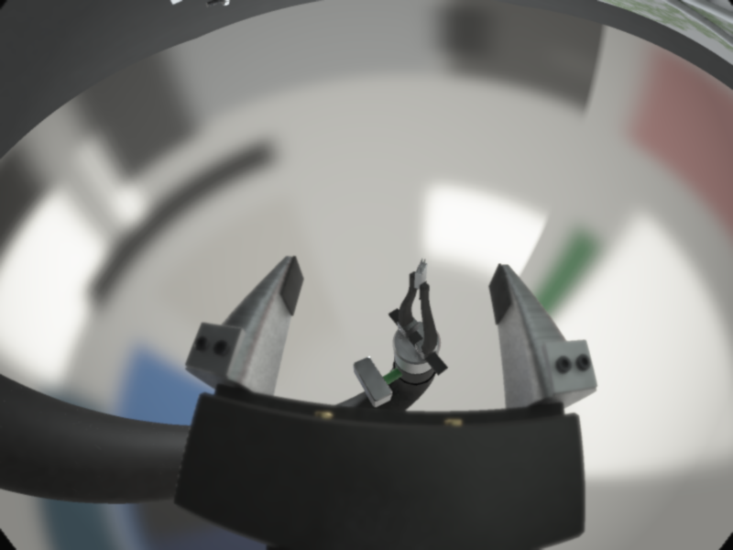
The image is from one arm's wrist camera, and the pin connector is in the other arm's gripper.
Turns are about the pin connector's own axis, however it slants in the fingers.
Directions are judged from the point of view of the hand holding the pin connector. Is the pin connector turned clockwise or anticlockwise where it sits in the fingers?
Clockwise

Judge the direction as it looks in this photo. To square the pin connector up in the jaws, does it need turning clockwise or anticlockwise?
Clockwise

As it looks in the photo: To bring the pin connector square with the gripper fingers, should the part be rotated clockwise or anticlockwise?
Clockwise

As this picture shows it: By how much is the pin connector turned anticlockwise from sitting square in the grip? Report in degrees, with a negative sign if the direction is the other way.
29.6
